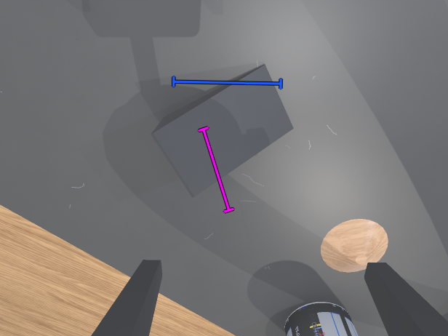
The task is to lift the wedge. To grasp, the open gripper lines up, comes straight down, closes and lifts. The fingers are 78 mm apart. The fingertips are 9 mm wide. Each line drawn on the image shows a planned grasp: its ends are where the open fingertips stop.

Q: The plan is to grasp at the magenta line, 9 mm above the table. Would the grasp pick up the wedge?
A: No
